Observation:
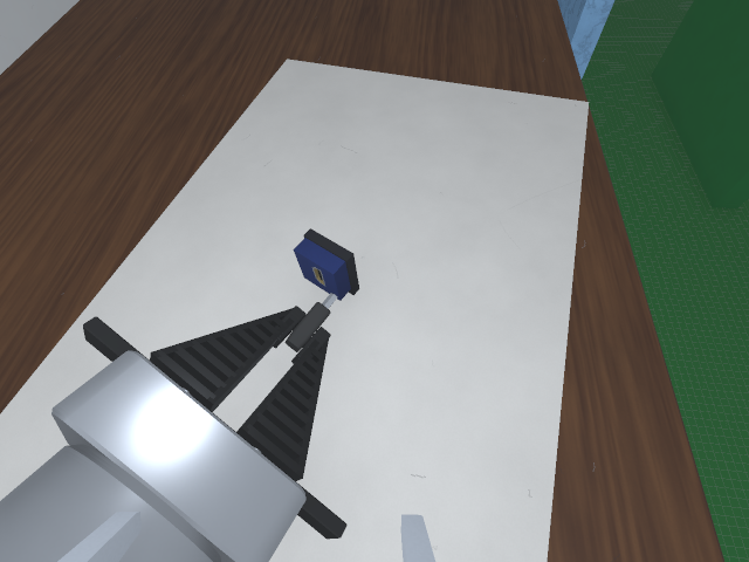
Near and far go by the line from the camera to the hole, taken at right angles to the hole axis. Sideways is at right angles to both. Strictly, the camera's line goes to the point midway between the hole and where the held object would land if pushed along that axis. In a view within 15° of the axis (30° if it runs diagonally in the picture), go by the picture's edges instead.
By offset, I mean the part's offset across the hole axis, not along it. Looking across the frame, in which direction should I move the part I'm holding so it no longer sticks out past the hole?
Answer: To the left.
